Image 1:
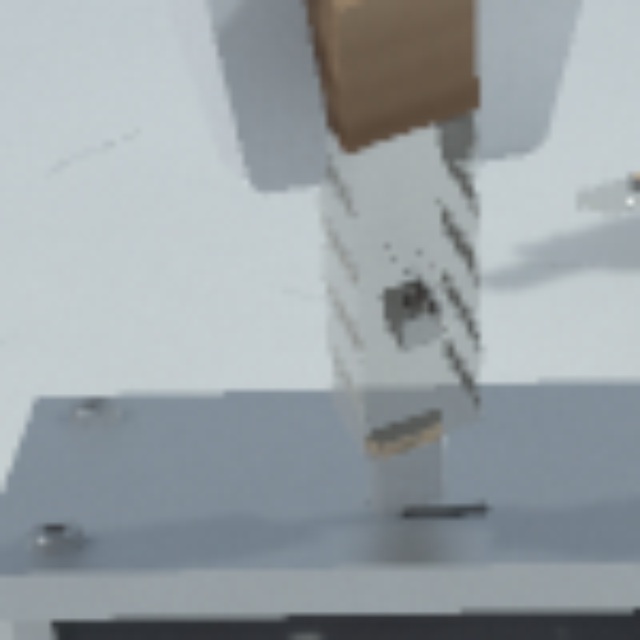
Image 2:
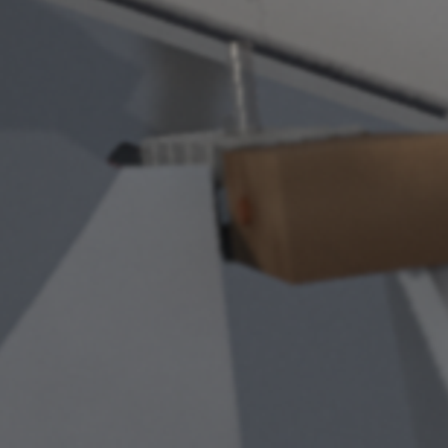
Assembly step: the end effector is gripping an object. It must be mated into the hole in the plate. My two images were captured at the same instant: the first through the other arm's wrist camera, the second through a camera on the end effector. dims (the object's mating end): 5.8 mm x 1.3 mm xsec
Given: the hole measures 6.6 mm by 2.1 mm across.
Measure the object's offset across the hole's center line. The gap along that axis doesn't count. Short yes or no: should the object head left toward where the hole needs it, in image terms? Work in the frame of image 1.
No
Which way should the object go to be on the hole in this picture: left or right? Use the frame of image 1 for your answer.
right
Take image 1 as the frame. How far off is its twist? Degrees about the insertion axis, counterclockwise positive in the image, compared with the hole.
+24
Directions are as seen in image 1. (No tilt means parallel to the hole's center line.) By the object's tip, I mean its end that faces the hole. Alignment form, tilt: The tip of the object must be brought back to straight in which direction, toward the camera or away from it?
The tip must be brought back 31° toward the camera.
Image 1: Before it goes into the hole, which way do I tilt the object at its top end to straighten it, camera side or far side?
Far side
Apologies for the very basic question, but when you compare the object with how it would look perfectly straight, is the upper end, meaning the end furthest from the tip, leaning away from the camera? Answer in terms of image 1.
No
